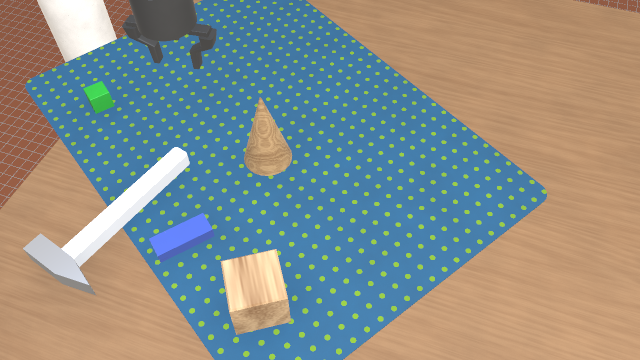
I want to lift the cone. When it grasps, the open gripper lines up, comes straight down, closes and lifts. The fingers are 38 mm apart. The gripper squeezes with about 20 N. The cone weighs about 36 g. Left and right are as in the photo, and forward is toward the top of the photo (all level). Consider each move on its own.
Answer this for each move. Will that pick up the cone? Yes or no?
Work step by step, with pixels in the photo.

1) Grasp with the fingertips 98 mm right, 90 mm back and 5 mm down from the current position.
Open fingertips: (246, 124) and (283, 130)
Their height above the table: 48 mm
Way in: clear.
The fingers overlap it by 38 mm from their tips.
Width at the pads: 23 mm
Once gripped, the pads press on it about 15° from head-on.
Weight: about 36 g
Center of mass: (266, 142), 1 mm horizontally from the middle of where it's gripped
The pads can hold that.
Answer: Yes

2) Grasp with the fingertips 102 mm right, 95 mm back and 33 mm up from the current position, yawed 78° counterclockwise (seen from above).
Open fingertips: (255, 116) and (274, 89)
Their height above the table: 87 mm
Way in: clear.
Between the pads: nothing. They close 2 mm short of it.
Answer: No

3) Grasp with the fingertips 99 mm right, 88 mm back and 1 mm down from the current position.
Open fingertips: (247, 119) and (284, 125)
Their height above the table: 52 mm
Way in: clear.
The fingers overlap it by 34 mm from their tips.
Width at the pads: 20 mm
Once gripped, the pads press on it about 15° from head-on.
Weight: about 36 g
Center of mass: (266, 142), 1 mm horizontally from the middle of where it's gripped
The pads can hold that.
Answer: Yes

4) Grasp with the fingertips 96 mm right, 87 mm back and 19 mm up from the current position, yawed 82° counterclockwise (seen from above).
Open fingertips: (252, 121) and (268, 94)
Their height above the table: 72 mm
Way in: clear.
The fingers overlap it by 14 mm from their tips.
Width at the pads: 9 mm
Once gripped, the pads press on it about 15° from head-on.
Weight: about 36 g
Center of mass: (266, 142), 0 mm horizontally from the middle of where it's gripped
The pads can hold that.
Answer: Yes

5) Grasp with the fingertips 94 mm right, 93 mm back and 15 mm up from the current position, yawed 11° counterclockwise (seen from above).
Open fingertips: (238, 114) and (278, 114)
Their height above the table: 69 mm
Way in: clear.
The fingers overlap it by 18 mm from their tips.
Width at the pads: 12 mm
Once gripped, the pads press on it about 15° from head-on.
Weight: about 36 g
Center of mass: (266, 142), 1 mm horizontally from the middle of where it's gripped
The pads can hold that.
Answer: Yes

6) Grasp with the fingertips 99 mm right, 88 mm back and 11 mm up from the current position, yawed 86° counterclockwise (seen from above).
Open fingertips: (257, 127) and (271, 100)
Their height above the table: 65 mm
Way in: clear.
The fingers overlap it by 22 mm from their tips.
Width at the pads: 13 mm
Once gripped, the pads press on it about 15° from head-on.
Weight: about 36 g
Center of mass: (266, 142), 1 mm horizontally from the middle of where it's gripped
The pads can hold that.
Answer: Yes
